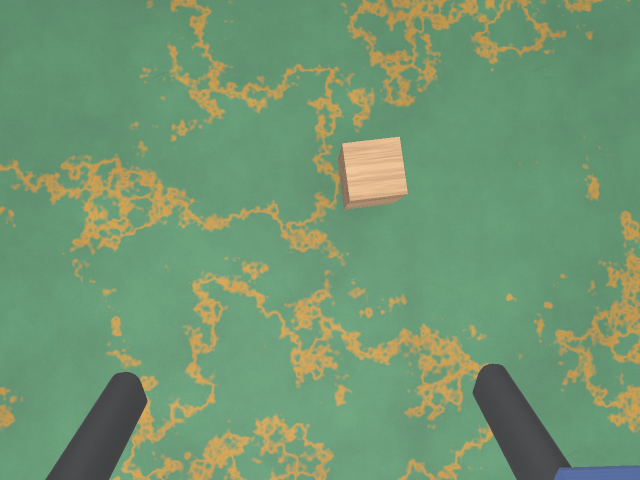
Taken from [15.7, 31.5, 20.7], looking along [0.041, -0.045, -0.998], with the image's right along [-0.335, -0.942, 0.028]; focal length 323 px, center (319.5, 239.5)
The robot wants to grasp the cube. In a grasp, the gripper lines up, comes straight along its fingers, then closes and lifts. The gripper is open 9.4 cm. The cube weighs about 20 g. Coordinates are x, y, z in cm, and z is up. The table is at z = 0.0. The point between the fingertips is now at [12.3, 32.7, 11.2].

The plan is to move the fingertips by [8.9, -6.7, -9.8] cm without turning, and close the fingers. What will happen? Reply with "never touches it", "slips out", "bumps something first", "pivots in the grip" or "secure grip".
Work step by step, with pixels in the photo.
Open fingertips: [289, 141] and [443, 141]
Their height above the table: 1.4 cm
Way in: clear.
The fingers overlap it by 2.5 cm from their tips.
Width at the pads: 3.2 cm
Once gripped, the pads press on it head-on.
Weight: about 20 g
Center of mass: [369, 175]
The pads can hold that.
Answer: secure grip
